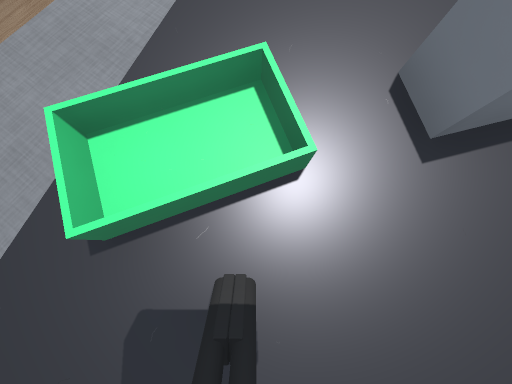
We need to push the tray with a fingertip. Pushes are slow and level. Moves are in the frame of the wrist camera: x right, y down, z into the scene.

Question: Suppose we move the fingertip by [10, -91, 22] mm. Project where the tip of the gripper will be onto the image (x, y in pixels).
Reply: [253, 133]

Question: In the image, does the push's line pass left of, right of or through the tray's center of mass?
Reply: Right of it

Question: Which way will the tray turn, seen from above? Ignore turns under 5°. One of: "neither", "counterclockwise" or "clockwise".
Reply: counterclockwise

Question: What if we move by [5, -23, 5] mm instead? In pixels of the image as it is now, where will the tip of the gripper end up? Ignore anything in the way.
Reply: [245, 243]

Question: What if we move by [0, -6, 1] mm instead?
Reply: [236, 275]

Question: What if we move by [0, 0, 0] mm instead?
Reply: [235, 286]

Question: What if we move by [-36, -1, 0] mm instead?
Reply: [170, 283]

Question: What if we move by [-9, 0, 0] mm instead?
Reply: [219, 286]

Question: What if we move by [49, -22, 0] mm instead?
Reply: [322, 247]

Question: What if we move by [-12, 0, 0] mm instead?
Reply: [213, 286]

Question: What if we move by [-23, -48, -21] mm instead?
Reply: [182, 201]
